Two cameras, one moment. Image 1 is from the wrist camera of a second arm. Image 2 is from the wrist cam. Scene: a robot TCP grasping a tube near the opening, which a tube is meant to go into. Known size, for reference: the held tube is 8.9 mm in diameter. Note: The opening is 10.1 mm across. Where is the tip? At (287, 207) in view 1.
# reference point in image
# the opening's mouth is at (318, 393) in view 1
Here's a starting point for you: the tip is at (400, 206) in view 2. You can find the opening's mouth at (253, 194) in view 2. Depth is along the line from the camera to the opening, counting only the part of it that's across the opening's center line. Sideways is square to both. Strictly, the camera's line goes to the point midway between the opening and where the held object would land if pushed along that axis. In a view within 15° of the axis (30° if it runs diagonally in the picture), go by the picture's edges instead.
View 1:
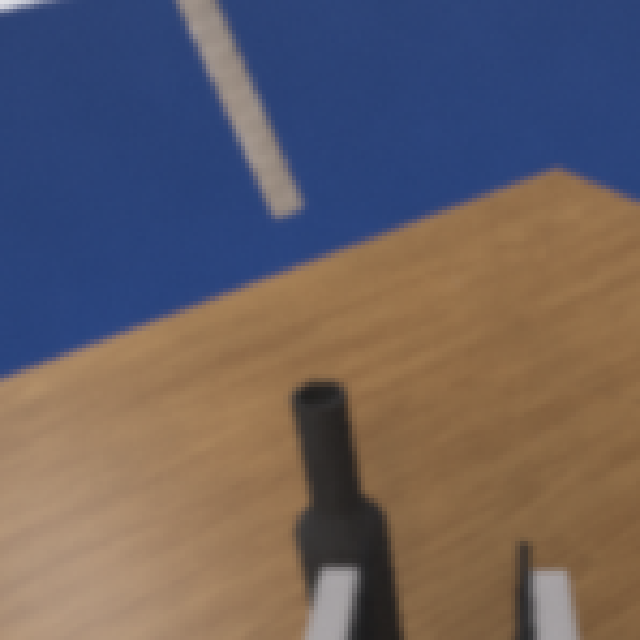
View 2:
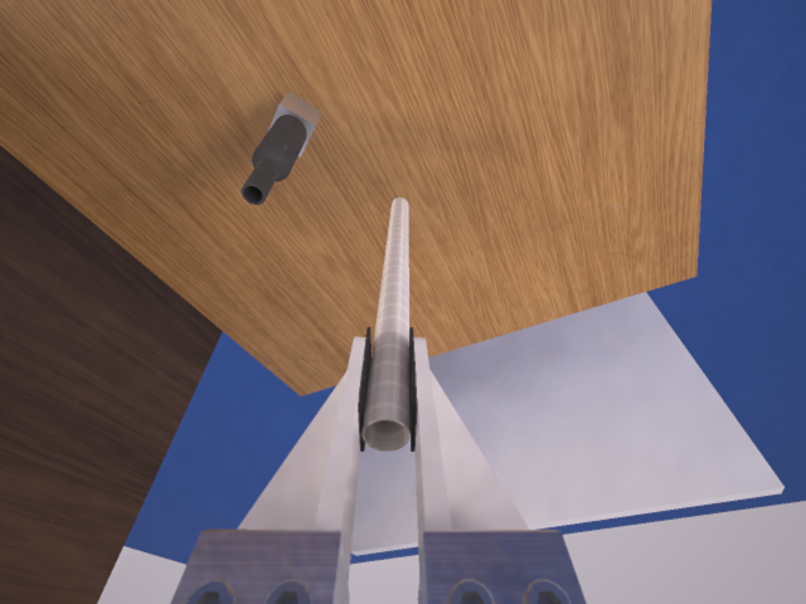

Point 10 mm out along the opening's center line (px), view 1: (311, 356)
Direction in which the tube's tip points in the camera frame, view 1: [0.27, 0.73, 0.63]
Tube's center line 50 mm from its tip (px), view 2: (397, 240)
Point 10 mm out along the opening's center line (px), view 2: (247, 203)
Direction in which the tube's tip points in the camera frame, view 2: [0.01, -0.50, 0.87]
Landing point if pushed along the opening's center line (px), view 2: (400, 195)
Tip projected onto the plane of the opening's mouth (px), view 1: (293, 244)
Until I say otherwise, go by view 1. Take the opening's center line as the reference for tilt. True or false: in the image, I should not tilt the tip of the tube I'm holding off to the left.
False
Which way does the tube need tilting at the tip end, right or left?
Left
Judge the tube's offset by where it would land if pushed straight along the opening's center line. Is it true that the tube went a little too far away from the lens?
Yes
